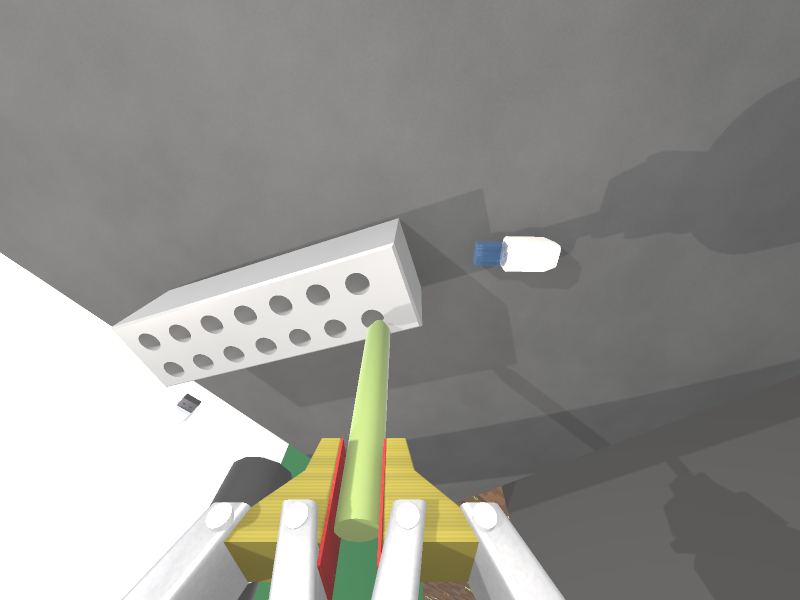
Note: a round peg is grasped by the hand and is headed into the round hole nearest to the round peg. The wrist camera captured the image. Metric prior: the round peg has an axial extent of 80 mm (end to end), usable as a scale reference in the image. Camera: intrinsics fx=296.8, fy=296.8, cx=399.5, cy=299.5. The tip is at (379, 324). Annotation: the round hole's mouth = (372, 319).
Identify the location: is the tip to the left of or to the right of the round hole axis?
right
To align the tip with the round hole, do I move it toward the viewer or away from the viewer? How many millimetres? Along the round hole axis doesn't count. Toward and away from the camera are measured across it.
0.1 mm toward
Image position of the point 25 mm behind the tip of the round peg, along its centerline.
(375, 361)
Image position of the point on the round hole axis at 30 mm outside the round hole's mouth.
(362, 363)
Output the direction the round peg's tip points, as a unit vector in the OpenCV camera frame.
[0.00, -0.49, 0.87]
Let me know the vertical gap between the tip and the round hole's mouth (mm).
2.8
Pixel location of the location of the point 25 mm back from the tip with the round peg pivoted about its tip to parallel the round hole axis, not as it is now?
(372, 361)
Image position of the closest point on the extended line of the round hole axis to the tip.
(371, 323)
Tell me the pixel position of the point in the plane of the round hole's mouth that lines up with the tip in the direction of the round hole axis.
(380, 321)
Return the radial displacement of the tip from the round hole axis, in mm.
3.5
